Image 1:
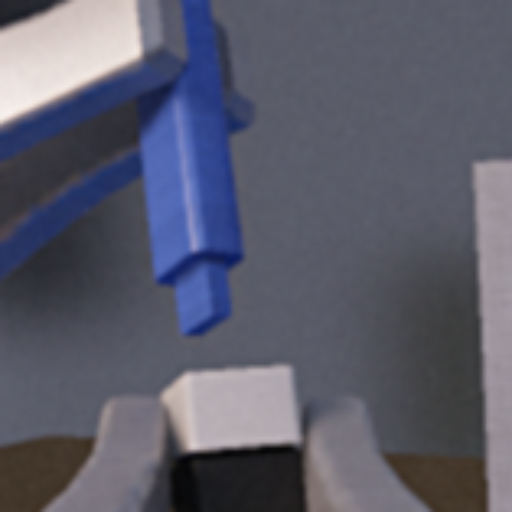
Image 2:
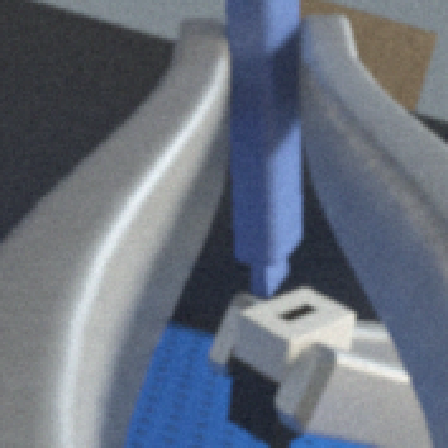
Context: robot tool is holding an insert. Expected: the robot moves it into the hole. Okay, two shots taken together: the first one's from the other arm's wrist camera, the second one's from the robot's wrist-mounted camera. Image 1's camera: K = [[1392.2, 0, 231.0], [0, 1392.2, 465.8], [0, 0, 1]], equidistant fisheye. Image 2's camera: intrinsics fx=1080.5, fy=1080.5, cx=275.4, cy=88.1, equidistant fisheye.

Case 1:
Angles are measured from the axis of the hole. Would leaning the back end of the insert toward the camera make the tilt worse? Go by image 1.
No
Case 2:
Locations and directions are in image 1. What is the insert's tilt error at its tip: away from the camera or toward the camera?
The tip is off by 10° toward the camera.
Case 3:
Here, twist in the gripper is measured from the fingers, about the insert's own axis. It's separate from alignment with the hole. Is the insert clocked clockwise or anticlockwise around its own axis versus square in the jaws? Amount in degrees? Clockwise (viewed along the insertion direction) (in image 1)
Clockwise, 25°
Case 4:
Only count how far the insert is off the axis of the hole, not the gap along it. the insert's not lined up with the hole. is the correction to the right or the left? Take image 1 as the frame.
to the right
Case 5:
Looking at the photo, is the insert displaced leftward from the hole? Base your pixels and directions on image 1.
Yes
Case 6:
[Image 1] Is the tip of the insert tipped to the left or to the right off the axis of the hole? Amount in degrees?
Right, 1°
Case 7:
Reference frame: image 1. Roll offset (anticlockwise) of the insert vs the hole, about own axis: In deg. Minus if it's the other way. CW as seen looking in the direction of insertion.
+21
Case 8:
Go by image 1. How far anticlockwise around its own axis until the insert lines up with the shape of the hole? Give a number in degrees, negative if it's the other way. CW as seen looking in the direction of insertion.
-21
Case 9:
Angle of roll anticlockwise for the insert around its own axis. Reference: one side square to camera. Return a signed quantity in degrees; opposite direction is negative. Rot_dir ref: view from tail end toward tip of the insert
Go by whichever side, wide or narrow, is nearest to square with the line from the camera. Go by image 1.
+32
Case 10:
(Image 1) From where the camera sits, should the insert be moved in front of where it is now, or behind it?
in front
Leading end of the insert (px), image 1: [206, 325]
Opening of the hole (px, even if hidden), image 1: [224, 380]
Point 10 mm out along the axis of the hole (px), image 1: [216, 298]
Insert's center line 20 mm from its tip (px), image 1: [189, 182]
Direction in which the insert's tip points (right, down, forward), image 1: [0.12, 0.97, -0.23]
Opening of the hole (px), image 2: [297, 312]
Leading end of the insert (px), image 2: [269, 284]
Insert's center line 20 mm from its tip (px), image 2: [267, 181]
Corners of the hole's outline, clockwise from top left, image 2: [275, 315], [306, 303], [319, 310], [288, 322]
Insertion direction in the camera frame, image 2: [-0.11, 0.95, 0.28]
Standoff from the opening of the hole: 8 mm
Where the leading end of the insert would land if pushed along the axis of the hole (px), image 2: [264, 325]
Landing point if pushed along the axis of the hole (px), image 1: [212, 389]
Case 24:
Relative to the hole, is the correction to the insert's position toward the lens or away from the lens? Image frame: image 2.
Away from the lens
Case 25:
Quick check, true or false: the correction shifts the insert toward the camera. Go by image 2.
False
